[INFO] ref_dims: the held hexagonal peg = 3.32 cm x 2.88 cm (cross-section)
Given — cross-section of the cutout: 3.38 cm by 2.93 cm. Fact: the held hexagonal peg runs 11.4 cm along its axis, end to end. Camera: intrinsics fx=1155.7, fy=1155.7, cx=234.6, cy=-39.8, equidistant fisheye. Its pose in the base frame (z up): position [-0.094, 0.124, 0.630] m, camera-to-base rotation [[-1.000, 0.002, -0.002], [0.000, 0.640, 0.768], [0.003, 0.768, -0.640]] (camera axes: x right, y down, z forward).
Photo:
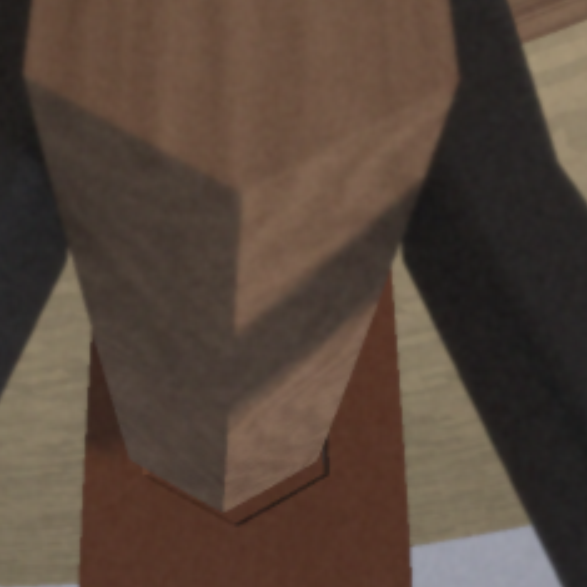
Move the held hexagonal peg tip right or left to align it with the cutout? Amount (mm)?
right, 2 mm
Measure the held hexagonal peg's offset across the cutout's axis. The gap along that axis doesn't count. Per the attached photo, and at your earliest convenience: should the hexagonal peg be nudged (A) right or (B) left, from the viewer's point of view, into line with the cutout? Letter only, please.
A
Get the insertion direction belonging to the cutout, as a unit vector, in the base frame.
[0.00, 1.00, 0.00]
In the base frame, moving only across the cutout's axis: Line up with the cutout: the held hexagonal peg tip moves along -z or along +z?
-z
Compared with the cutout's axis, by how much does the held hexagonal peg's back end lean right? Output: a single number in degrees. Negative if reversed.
+1.1
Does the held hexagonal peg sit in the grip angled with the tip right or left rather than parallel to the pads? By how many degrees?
left, 1.1 degrees
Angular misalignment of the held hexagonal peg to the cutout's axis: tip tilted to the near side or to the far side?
far side
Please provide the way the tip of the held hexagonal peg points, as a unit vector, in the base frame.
[0.02, 1.00, -0.04]
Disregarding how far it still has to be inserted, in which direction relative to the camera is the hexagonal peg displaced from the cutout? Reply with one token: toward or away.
toward
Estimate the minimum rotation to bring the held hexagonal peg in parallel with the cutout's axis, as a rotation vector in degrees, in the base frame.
[2, 0, 1]
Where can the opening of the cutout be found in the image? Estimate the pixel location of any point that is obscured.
(235, 426)
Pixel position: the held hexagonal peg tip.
(223, 410)
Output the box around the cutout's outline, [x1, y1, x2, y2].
[148, 340, 323, 515]
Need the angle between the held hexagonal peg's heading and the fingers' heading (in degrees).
83.7 degrees
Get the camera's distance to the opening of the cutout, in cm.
20.0 cm
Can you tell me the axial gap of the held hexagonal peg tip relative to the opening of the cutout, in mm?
16 mm
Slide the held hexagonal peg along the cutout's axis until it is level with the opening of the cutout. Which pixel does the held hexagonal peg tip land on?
(224, 437)
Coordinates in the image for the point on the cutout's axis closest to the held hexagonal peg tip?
(235, 398)
